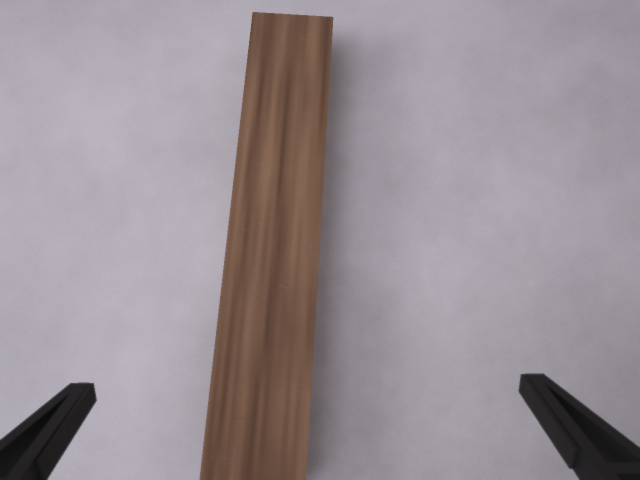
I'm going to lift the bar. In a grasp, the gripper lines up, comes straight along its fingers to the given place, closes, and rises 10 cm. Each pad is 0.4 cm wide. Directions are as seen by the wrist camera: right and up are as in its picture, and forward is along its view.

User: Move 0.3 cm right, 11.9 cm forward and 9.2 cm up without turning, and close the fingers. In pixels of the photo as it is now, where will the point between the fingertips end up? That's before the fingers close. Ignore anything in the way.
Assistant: [320, 103]

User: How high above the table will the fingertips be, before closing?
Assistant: 1.6 cm

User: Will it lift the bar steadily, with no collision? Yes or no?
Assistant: Yes

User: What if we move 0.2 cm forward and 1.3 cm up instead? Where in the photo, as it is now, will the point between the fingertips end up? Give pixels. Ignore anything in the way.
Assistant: [309, 324]

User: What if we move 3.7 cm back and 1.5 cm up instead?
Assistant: [304, 356]

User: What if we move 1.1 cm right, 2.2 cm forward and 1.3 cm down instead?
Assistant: [356, 412]

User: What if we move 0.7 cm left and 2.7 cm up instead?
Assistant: [277, 258]

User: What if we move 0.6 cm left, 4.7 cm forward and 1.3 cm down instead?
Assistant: [293, 386]

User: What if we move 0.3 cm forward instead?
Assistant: [309, 382]

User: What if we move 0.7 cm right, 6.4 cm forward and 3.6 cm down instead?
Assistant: [335, 438]

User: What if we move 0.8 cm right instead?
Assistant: [346, 386]
